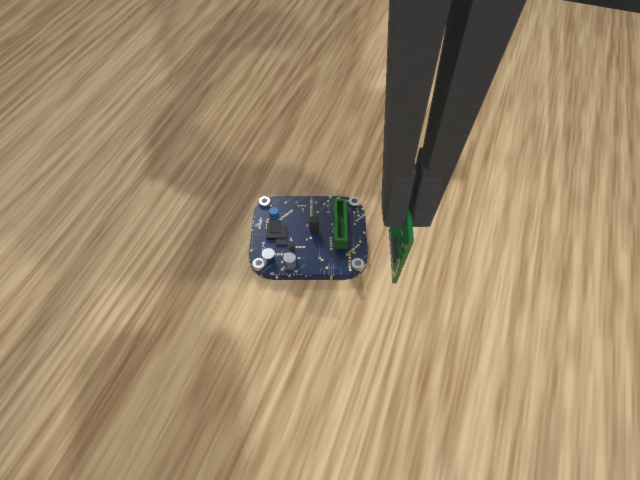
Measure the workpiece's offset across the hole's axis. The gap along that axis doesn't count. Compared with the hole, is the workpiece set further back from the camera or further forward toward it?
Further forward
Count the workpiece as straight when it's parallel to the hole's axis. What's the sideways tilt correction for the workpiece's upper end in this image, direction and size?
Left, 3°
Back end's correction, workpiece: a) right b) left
b
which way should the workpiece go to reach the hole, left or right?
left
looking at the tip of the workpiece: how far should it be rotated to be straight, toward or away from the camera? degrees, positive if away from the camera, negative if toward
-9°
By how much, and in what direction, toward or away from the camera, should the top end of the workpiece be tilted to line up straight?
9° away from the camera
